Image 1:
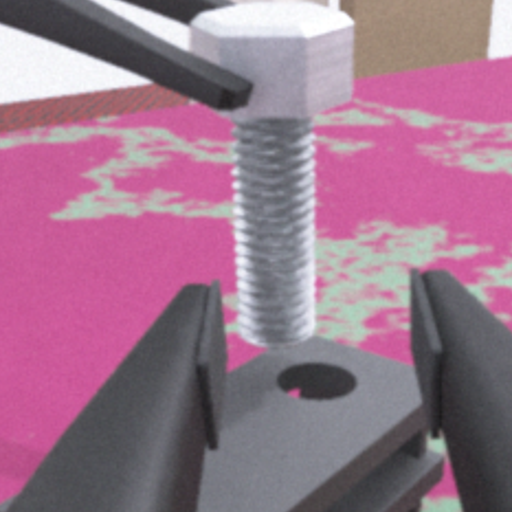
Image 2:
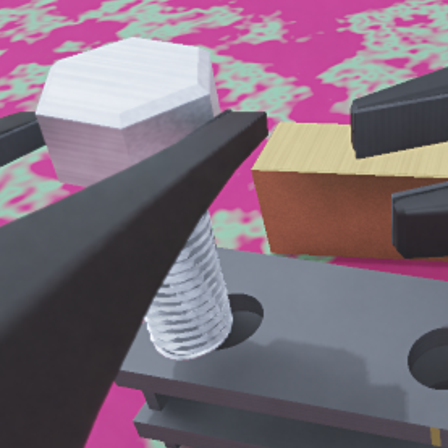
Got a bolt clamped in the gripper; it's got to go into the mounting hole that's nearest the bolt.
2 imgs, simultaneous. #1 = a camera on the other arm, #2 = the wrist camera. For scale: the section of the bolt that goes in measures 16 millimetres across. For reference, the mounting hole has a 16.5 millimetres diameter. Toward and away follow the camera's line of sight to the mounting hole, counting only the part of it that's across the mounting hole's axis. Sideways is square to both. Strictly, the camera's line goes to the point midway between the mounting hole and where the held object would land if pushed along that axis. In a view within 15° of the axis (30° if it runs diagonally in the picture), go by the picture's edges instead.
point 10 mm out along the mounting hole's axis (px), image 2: (216, 289)
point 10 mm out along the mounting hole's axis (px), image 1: (318, 336)
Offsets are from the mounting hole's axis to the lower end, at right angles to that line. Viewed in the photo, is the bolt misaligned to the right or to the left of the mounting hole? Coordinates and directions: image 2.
Left
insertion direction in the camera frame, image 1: [0.00, 0.91, 0.42]
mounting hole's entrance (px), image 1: (316, 380)
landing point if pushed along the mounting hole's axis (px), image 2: (202, 356)
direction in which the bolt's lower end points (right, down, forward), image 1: [0.03, 0.88, 0.47]
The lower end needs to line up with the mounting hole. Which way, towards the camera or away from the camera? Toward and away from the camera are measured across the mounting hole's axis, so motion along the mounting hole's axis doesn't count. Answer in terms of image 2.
away
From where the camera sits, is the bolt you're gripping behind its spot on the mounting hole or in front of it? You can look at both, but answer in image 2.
In front
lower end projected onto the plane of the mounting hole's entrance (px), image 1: (276, 367)
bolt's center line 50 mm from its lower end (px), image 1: (272, 87)
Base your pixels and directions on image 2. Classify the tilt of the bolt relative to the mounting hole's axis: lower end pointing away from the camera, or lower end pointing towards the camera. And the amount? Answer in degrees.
away, 2 deg
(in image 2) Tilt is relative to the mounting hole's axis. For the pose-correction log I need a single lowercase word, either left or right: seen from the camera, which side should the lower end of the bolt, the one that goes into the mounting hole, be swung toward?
right
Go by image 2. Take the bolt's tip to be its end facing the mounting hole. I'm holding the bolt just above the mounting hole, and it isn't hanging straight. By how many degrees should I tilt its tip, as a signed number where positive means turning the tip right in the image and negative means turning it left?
3°
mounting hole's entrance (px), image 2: (226, 320)
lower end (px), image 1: (276, 331)
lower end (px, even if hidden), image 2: (193, 331)
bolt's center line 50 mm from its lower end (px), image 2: (143, 136)
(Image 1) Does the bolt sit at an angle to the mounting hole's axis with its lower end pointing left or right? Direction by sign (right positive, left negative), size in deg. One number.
1
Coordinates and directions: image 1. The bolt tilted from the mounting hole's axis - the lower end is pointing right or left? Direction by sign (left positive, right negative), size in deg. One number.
-1
